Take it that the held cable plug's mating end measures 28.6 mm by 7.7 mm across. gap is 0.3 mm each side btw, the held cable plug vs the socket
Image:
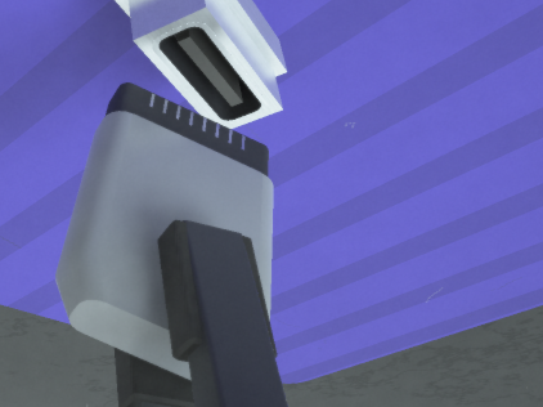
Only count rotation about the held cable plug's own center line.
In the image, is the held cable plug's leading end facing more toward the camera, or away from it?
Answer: Away
